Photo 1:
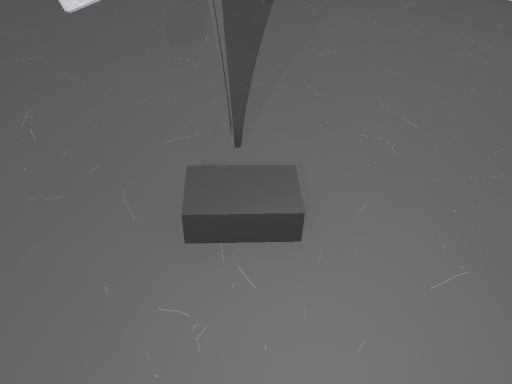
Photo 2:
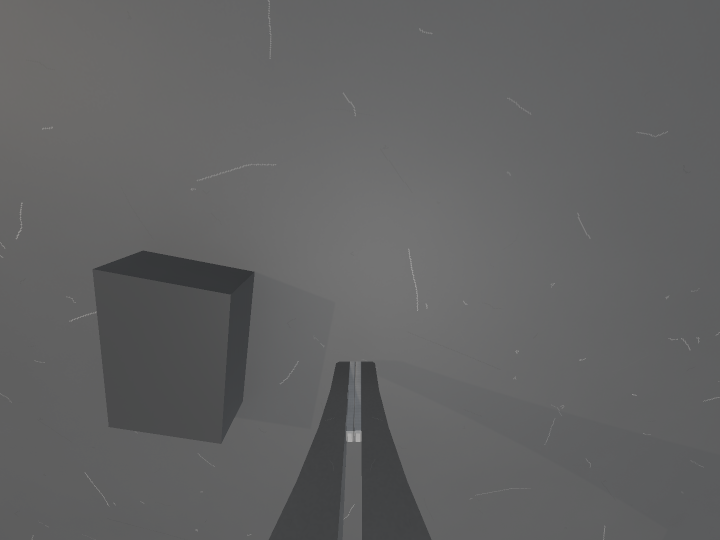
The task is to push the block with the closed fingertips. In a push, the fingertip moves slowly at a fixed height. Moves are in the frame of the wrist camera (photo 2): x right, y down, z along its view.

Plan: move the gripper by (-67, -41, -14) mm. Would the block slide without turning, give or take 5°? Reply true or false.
false
